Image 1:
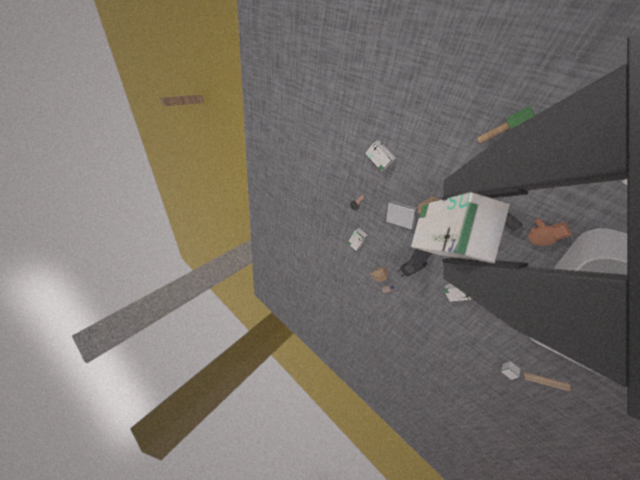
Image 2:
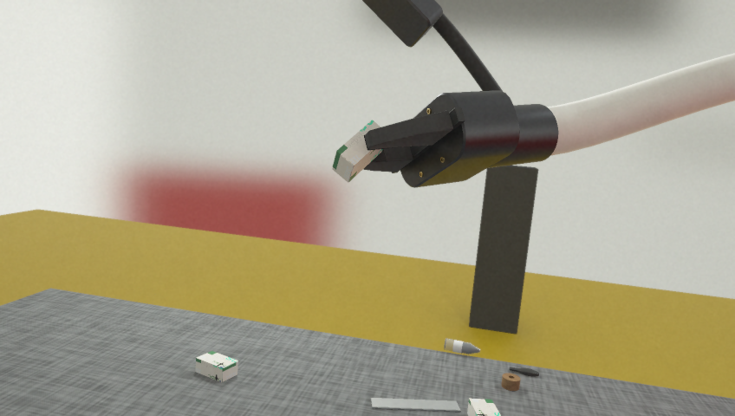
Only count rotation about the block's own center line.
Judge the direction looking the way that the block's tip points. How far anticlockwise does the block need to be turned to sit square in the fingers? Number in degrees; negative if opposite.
+15
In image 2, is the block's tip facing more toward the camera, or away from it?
toward
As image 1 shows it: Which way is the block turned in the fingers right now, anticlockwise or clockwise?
clockwise
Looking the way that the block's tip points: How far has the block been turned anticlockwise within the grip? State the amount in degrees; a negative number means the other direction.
-15
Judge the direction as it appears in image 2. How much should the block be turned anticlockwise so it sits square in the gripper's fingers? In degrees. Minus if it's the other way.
-15
